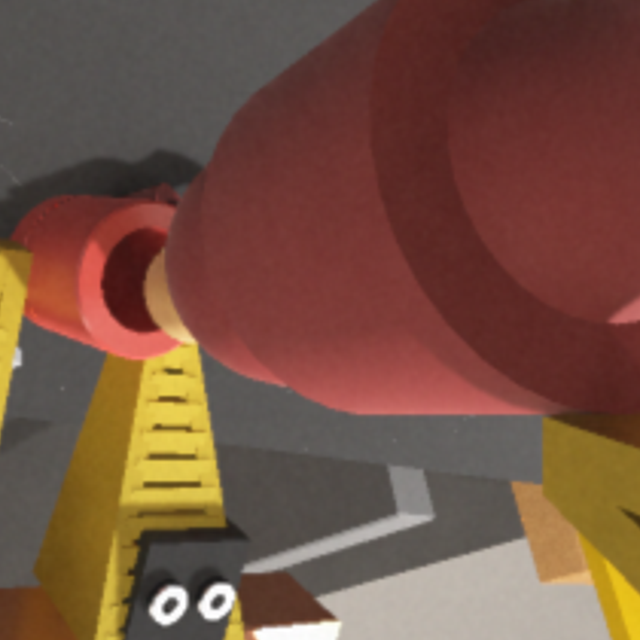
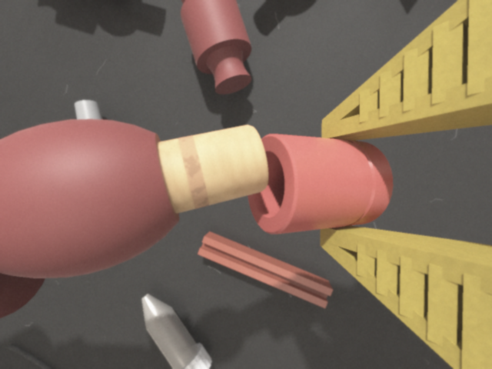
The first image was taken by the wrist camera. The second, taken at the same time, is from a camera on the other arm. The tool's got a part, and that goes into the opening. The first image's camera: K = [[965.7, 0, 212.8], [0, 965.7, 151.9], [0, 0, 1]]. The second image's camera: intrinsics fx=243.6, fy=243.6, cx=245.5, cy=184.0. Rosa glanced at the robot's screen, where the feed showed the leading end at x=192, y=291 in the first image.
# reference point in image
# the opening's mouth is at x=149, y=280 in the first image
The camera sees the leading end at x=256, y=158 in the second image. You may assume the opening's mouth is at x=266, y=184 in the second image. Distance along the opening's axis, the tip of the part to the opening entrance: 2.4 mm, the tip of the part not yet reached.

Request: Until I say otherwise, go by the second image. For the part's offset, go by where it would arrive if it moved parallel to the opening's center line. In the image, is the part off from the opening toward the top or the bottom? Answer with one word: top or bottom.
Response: top

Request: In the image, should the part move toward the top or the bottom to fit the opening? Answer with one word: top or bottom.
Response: bottom

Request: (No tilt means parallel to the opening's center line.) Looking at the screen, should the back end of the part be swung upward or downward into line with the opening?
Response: upward

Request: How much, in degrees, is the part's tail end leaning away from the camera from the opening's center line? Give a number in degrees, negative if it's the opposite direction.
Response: 12

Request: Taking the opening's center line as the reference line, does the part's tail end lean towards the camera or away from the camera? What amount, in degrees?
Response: away, 12°

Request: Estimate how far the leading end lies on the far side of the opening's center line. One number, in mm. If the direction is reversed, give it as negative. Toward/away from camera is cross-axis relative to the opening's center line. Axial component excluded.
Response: -0.3
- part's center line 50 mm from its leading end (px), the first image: x=420, y=212
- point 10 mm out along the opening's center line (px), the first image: x=192, y=289
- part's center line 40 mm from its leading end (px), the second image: x=12, y=213
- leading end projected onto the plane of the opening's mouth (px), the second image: x=267, y=158
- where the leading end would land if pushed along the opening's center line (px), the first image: x=182, y=288

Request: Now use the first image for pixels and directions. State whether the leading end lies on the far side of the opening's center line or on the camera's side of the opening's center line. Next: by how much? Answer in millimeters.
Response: far side, 4.9 mm

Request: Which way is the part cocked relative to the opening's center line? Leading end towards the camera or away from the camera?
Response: away

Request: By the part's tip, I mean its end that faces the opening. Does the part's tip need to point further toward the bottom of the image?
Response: No
